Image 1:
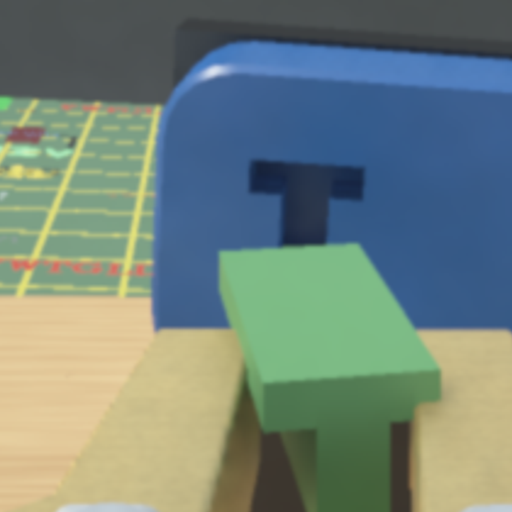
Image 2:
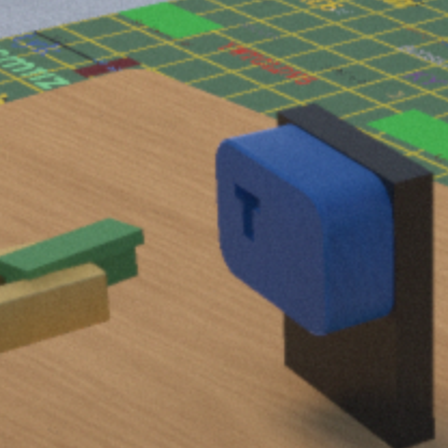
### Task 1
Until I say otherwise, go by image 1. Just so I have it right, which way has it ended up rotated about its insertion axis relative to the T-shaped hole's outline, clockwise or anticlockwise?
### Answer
Anticlockwise

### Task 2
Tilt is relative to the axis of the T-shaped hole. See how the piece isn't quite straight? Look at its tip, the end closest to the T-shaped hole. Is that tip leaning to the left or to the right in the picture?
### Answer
Left

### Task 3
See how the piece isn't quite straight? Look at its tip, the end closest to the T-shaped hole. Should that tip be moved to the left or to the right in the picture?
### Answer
Right

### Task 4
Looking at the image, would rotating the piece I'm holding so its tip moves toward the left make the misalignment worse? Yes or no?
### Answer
Yes

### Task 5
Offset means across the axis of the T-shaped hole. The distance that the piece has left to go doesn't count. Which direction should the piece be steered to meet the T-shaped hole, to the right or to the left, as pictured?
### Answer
It should be steered to the left.
